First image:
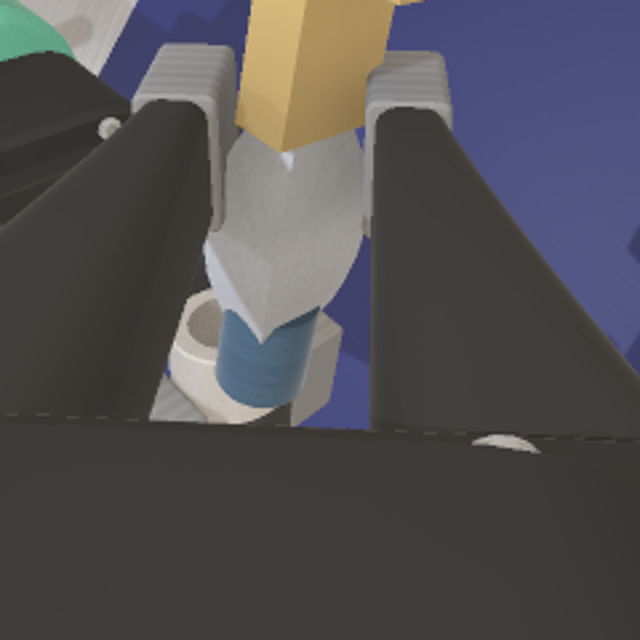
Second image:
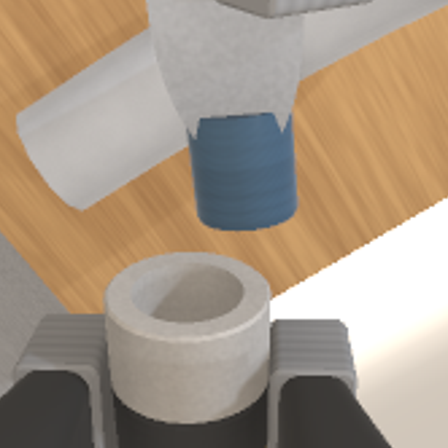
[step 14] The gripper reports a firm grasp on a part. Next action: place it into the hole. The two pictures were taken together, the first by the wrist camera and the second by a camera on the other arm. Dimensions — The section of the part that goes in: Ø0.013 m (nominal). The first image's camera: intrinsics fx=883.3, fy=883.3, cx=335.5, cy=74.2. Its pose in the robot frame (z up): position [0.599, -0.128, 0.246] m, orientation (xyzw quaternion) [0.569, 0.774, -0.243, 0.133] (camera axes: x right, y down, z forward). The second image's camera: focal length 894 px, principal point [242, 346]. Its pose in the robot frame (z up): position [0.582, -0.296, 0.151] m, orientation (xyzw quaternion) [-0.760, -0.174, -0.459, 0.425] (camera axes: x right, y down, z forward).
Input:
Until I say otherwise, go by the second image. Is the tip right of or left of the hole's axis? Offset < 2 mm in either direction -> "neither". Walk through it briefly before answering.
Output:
Tip at [247, 213], hole at [187, 291]
Gap along the axis ≈ 2.6 mm
Pushed straight in, it lands at [247, 231]
Its miss has a component of 60.5 px right
Scale that way ≈ 8.11 px/mm
Offset = 60.5 / 8.11 = 7.5 mm
So: right

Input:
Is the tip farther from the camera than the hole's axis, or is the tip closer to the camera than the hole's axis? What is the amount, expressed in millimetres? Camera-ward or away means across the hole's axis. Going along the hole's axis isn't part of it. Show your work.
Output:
The second image: tip at [247, 213], hole at [187, 291]
The first image: tip at [259, 375], hole at [229, 321]
Let g be the gap along the axis, d the offset away from the second image's camera, and s the offset to the right in the second image
s ≈ 7.5 mm
In the second image it looks 9.8 mm out along the axis: 0.85 g + 0.53 d - 0.02 s = 9.8
In the first image it looks -7.8 mm out along the axis: 0.79 g - 0.46 d - 0.41 s = -7.8
Solving: g = 2.6 mm, d = 14.7 mm
So: 14.7 mm farther

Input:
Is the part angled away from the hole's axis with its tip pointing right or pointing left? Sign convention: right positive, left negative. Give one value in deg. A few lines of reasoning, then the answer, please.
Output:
Tip at [247, 213]
20 mm back along its center line: [232, 53]
If it were straight, that would be at [249, 58]
The difference has a component of 15.7 px left
At about 8.58 px/mm, that's 15.7 / 8.58 = 1.8 mm
Its tail end leans asin(1.8 / 20) = 5° that way, so its tip points right
So: 5

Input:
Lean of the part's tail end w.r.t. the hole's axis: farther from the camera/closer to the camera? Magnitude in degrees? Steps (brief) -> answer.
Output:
If it were straight, the part would be seen about 63° from end-on
It's seen about 70° from end-on
Its tail end leans 70 - 63 = 7° farther from the camera, so its tip points closer to the camera
So: 7 degrees farther
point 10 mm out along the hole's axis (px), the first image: [227, 269]
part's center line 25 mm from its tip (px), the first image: [285, 229]
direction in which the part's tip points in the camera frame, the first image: [-0.17, 0.90, 0.39]
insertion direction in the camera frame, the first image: [-0.02, 0.92, 0.39]
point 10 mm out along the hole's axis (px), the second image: [184, 214]
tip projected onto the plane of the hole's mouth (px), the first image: [260, 390]
